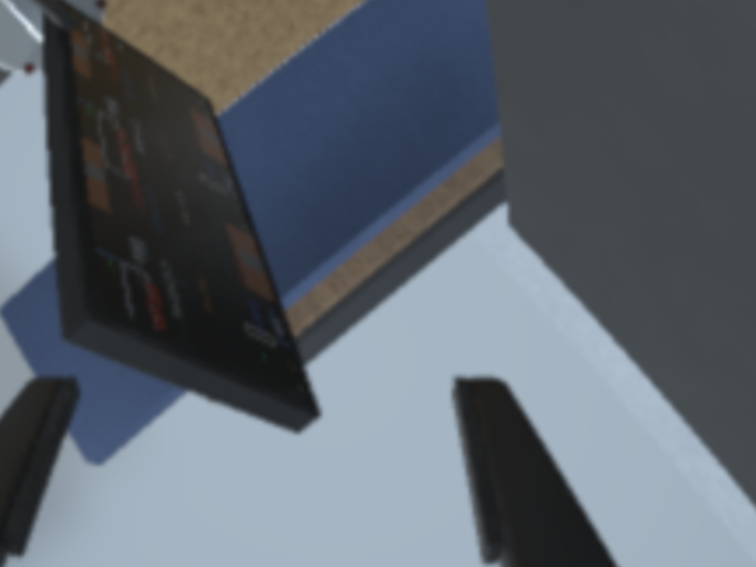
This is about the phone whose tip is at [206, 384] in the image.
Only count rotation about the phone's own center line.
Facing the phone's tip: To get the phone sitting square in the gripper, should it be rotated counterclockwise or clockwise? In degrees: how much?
15° clockwise
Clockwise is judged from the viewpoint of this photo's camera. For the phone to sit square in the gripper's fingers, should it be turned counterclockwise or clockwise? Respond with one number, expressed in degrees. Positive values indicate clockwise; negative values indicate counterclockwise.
15
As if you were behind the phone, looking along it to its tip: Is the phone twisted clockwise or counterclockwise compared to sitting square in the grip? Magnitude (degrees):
15° clockwise
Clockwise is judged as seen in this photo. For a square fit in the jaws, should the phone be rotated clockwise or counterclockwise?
Clockwise
